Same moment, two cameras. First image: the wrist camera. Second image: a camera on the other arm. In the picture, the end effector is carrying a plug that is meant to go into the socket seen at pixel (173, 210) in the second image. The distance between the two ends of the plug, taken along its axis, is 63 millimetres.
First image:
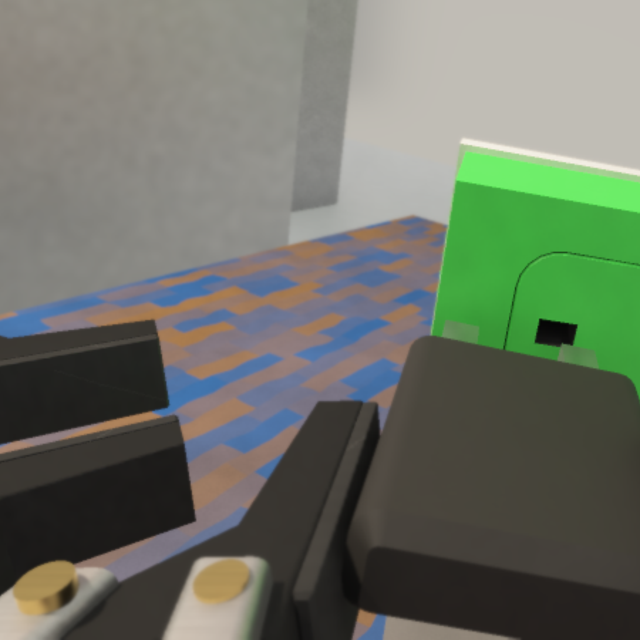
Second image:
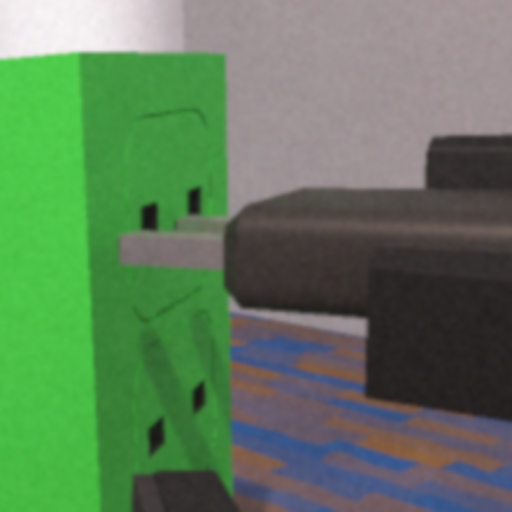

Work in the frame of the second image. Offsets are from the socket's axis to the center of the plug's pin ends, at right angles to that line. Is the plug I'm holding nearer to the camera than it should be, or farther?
It's nearer than it should be.

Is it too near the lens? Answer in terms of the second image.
Yes

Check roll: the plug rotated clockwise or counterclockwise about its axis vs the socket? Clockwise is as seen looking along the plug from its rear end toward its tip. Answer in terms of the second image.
clockwise

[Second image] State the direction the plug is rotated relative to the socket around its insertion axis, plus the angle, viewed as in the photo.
clockwise, 2°

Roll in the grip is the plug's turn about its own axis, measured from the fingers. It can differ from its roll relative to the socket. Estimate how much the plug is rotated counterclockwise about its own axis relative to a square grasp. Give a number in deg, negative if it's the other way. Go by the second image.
-13

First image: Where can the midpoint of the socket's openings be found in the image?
(611, 343)

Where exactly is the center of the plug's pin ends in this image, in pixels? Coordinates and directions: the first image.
(518, 343)

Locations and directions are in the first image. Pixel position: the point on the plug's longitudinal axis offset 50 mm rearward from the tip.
(520, 522)

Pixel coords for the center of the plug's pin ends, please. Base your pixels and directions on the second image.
(154, 237)

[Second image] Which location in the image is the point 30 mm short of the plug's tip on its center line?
(363, 246)

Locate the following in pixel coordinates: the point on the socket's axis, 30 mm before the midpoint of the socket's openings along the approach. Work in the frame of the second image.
(361, 210)

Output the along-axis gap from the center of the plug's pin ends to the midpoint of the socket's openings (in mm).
3.6 mm

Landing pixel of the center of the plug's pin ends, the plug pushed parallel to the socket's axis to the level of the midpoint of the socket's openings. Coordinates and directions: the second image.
(132, 237)

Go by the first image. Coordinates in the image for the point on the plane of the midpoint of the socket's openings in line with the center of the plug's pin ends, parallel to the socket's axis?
(517, 336)
